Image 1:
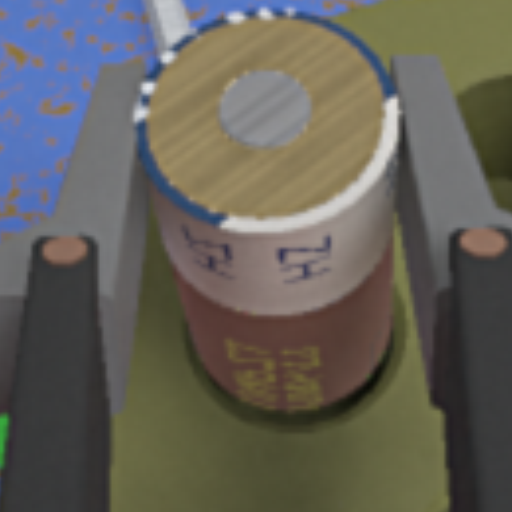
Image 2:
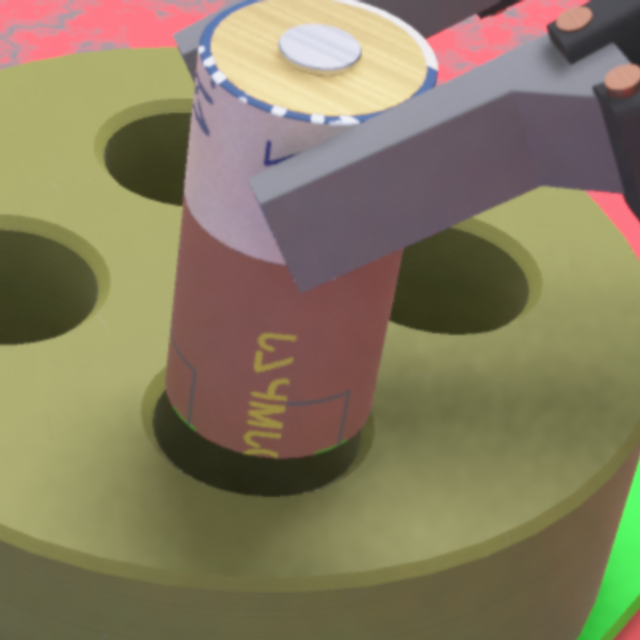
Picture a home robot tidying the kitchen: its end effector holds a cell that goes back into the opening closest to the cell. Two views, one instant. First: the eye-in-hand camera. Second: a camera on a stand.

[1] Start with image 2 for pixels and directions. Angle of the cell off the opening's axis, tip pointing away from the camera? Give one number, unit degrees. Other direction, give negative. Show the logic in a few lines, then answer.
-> If it were straight, the cell would be seen about 51° from end-on
It's seen about 49° from end-on
Its rear end leans 51 - 49 = 2° closer to the camera, so its tip points farther from the camera
Answer: 2
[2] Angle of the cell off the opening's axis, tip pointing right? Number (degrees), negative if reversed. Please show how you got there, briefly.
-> Tip at (268, 388)
50 mm back along its center line: (308, 121)
If it were straight, that would be at (306, 115)
The difference has a component of 3.5 px right
At about 7.1 px/mm, that's 3.5 / 7.1 = 0.5 mm
Its rear end leans asin(0.5 / 50) = 1° that way, so its tip points left
Answer: -1
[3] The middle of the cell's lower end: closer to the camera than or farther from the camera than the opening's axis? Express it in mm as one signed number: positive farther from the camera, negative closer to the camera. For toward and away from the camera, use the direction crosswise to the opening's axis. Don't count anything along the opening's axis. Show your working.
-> Image 2: tip at (268, 388), opening at (257, 416)
Image 1: tip at (290, 313), opening at (294, 323)
Let g be the gap along the axis, d the offset away from image 2's camera, and s the offset to the right in image 2
s ≈ 1.1 mm
In image 2 it looks 4.7 mm out along the axis: 0.77 g + 0.64 d = 4.7
In image 1 it looks -0.6 mm across the axis (right is positive): 0.92 d - 0.38 s = -0.6
Solving: g = 6.3 mm, d = -0.2 mm
Answer: -0.2
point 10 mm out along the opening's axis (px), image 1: (293, 298)
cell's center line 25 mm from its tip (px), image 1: (281, 244)
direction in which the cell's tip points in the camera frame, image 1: [0.09, 0.56, 0.82]
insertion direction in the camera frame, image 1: [0.06, 0.56, 0.82]
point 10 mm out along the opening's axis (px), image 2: (264, 368)
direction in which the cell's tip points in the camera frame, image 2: [-0.08, 0.73, 0.68]
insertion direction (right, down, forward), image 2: [-0.07, 0.74, 0.66]
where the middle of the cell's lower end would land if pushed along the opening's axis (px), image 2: (264, 418)
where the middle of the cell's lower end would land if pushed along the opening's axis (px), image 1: (291, 329)
